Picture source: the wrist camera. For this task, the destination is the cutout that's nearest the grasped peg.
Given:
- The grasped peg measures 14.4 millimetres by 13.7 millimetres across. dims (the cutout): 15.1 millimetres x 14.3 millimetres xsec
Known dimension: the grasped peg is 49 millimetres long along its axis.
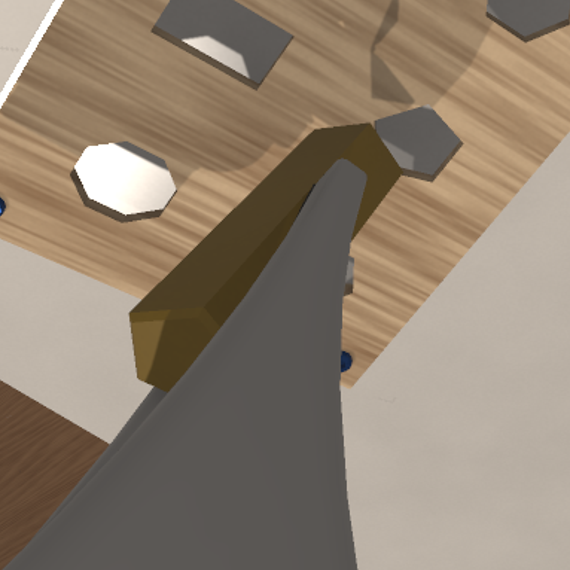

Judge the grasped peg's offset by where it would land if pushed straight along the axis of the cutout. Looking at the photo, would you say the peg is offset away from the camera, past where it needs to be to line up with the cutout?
No
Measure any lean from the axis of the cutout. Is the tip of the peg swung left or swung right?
It's swung right.
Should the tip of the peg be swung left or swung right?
It should be swung left.
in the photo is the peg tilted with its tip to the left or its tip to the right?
right
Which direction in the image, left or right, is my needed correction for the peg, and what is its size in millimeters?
Right, 9 mm
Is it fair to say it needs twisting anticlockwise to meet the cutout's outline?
Yes
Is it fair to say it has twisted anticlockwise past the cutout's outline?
No
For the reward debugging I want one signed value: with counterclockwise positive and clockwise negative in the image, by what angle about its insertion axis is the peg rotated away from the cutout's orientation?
-4°
